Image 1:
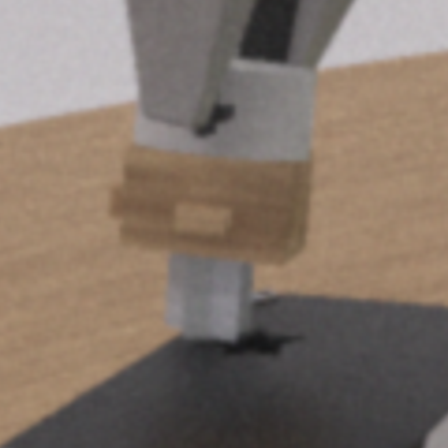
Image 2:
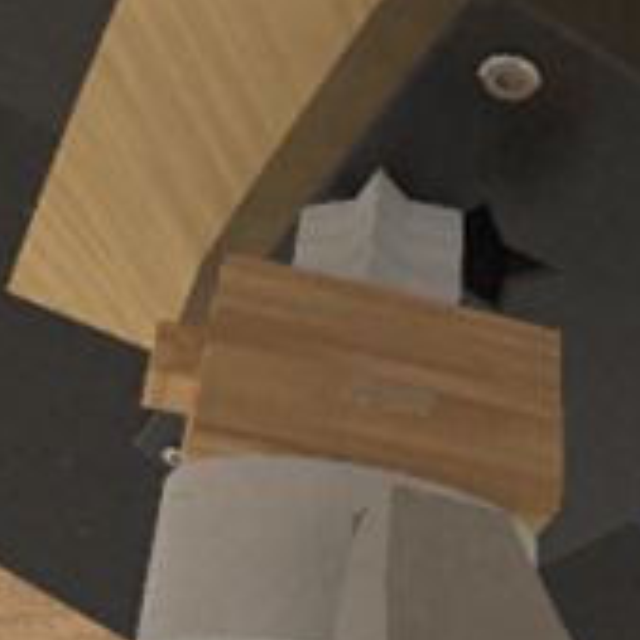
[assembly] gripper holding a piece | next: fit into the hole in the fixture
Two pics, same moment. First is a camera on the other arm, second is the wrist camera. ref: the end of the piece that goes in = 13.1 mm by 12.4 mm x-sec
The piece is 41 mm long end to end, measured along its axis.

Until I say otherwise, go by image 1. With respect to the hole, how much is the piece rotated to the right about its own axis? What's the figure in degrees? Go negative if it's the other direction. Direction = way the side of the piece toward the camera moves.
11.9

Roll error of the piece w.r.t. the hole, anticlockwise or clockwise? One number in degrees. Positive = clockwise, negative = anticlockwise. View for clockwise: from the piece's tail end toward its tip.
-11.9

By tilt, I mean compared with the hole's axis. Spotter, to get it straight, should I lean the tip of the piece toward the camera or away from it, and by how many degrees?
Away from the camera, 1.9°

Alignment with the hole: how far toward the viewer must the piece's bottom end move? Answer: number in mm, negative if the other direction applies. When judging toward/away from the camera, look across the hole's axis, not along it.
4.5

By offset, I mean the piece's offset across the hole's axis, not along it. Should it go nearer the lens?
Yes

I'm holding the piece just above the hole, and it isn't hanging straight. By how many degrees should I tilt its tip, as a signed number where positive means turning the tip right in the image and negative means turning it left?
8.0°

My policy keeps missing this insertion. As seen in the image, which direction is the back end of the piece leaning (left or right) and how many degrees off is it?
Right, 8.0 degrees
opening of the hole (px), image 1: (253, 342)
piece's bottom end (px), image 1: (207, 330)
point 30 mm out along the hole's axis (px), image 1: (240, 146)
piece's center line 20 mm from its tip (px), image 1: (217, 201)
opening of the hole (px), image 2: (463, 261)
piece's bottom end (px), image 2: (383, 224)
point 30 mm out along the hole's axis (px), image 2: (391, 572)
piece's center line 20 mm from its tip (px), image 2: (363, 423)
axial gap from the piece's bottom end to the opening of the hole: 1.1 mm
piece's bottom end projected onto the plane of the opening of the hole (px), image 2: (385, 215)
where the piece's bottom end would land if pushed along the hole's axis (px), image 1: (208, 337)

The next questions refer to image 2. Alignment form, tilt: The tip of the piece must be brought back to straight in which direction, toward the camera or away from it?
The tip must be brought back 3.1° toward the camera.

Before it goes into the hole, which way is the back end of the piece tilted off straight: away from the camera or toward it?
The back end is tilted 3.1° toward the camera.
